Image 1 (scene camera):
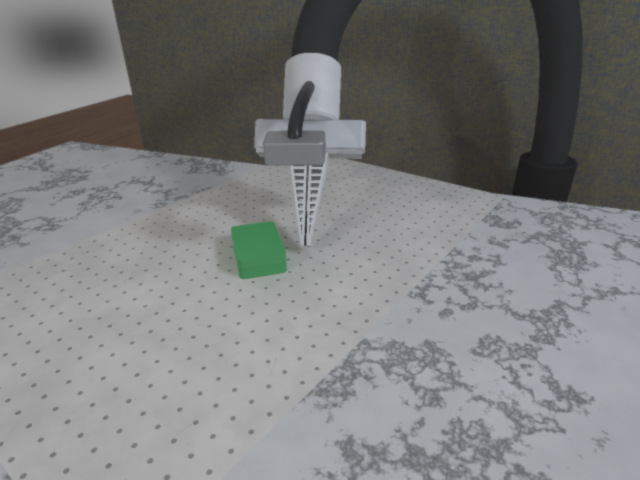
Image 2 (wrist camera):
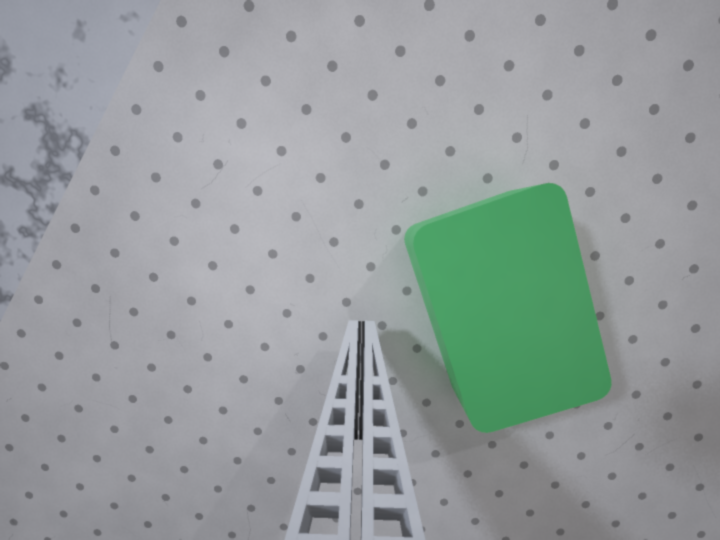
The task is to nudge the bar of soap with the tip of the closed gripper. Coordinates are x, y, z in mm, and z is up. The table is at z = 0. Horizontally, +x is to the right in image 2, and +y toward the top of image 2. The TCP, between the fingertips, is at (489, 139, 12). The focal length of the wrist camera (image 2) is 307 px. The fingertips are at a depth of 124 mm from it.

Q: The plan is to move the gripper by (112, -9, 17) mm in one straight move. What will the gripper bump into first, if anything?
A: The bar of soap
